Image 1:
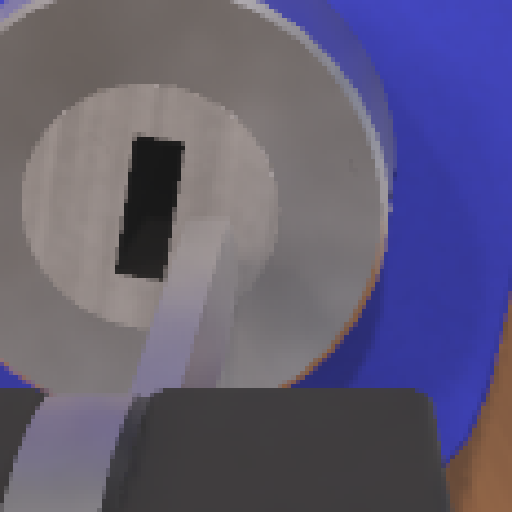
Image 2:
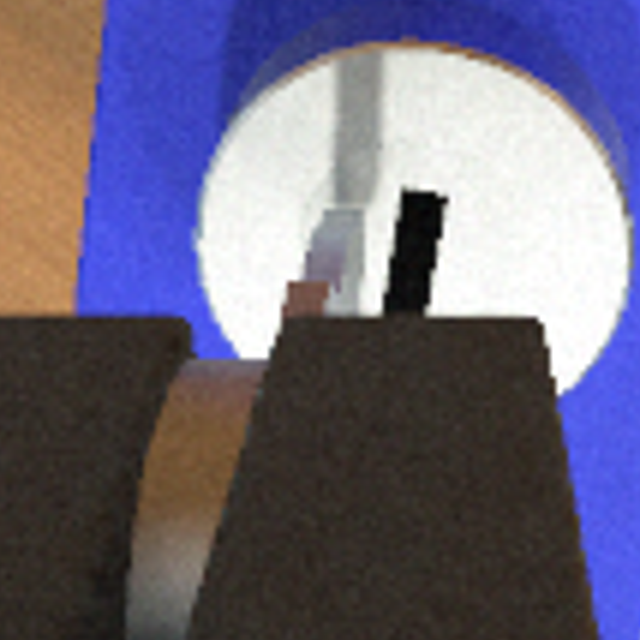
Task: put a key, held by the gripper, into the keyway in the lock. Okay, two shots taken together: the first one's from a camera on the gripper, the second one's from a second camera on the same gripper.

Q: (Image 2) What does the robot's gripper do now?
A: Twist the key 11° clockwise, as seen from its tail end. Move the key 3.9 mm right and 1.4 mm to the far side. Then slide it straight in.
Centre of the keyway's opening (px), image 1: [149, 208]
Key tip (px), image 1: [217, 264]
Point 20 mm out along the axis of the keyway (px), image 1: [87, 373]
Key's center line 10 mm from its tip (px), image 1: [194, 344]
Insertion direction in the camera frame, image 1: [0.00, -0.42, 0.91]
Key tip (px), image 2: [345, 226]
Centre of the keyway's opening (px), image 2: [414, 254]
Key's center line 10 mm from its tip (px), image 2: [324, 303]
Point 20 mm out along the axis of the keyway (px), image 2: [382, 424]
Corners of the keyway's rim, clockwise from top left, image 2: [401, 186], [449, 195], [426, 320], [380, 312]
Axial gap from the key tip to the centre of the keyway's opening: 1.7 mm
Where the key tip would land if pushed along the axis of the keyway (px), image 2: [348, 214]
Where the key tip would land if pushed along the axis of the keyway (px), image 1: [220, 251]
